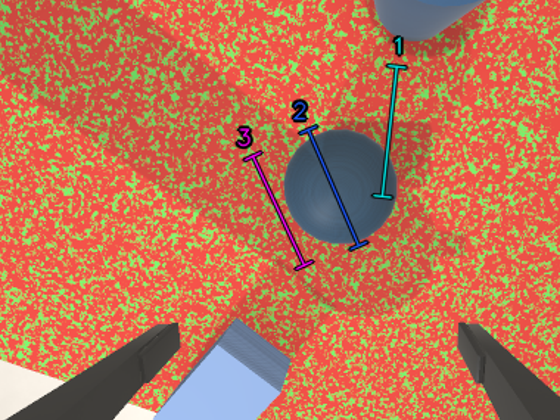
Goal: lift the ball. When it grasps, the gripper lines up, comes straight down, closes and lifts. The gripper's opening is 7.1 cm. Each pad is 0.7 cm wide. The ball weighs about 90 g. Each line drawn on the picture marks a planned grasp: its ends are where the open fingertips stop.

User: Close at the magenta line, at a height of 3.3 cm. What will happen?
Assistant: The fingers miss it, and close on air.
